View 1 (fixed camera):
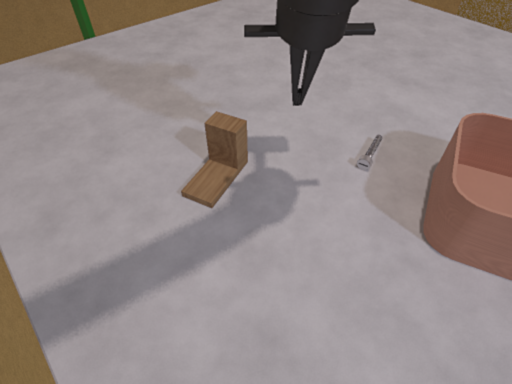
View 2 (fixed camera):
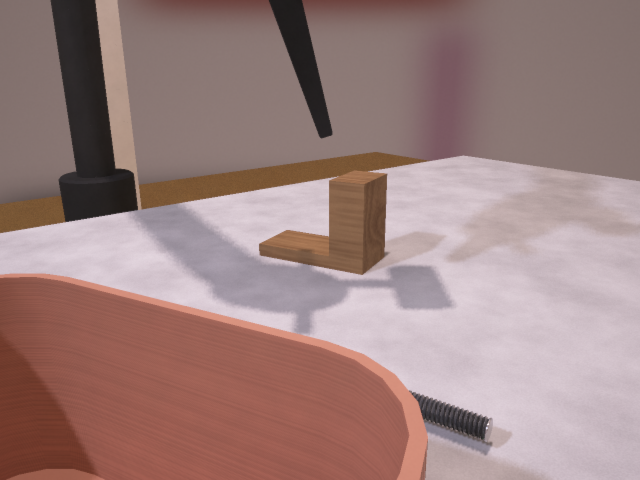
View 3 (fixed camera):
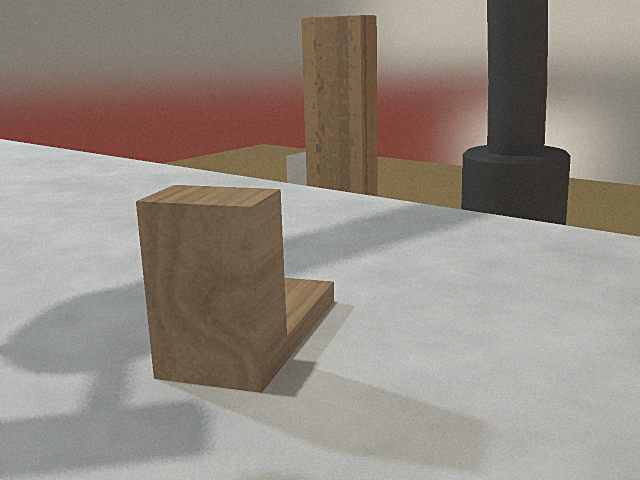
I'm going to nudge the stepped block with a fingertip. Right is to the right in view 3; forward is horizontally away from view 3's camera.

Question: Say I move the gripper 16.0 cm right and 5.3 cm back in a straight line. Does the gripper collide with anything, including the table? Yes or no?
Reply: No
